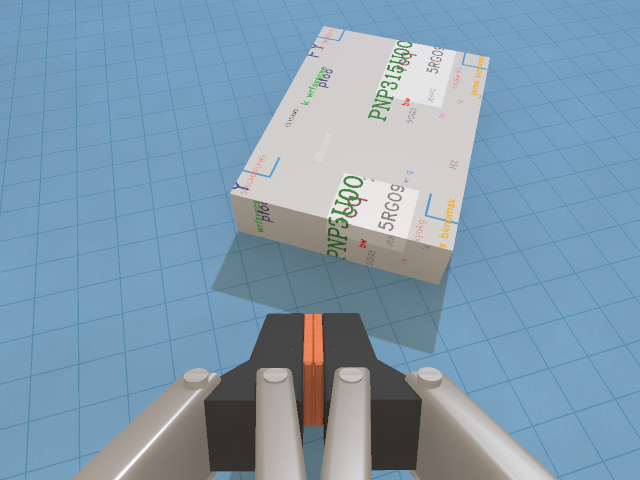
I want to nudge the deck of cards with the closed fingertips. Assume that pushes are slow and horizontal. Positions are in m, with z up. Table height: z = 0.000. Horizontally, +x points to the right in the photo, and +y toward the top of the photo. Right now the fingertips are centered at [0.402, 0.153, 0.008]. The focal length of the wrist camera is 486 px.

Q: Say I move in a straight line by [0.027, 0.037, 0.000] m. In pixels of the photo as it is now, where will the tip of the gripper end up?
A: [401, 226]

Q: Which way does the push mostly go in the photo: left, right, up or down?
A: up

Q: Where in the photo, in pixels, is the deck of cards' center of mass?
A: [373, 137]

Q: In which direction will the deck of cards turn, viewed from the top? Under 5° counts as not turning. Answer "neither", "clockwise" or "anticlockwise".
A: anticlockwise
